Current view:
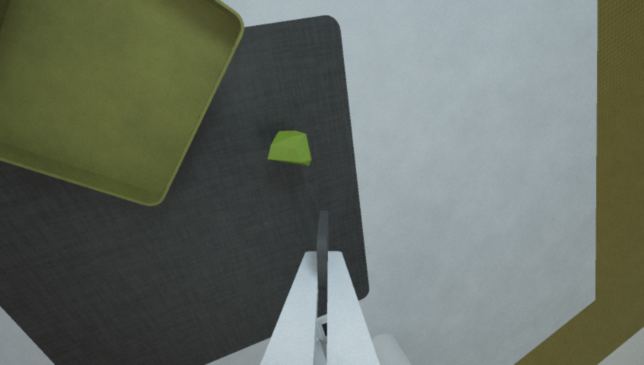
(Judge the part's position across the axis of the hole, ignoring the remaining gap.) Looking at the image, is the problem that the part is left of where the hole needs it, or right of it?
It's left of it.

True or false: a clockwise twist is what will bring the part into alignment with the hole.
False

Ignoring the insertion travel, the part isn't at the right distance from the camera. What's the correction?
Bring it closer to the camera.
